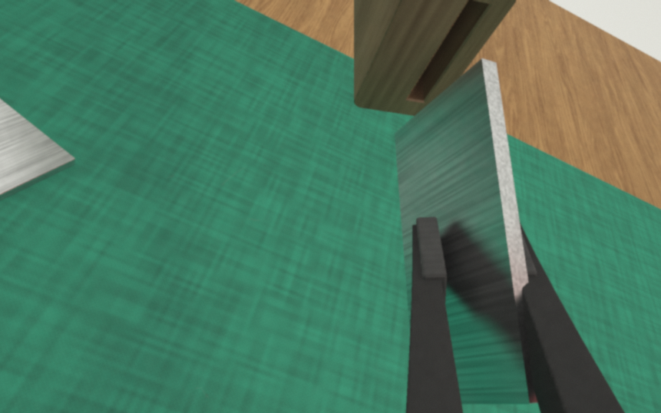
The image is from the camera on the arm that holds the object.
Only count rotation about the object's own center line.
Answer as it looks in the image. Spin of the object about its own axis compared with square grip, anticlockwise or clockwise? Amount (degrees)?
31° clockwise

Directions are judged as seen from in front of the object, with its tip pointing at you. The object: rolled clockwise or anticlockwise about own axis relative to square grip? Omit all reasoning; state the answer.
Anticlockwise
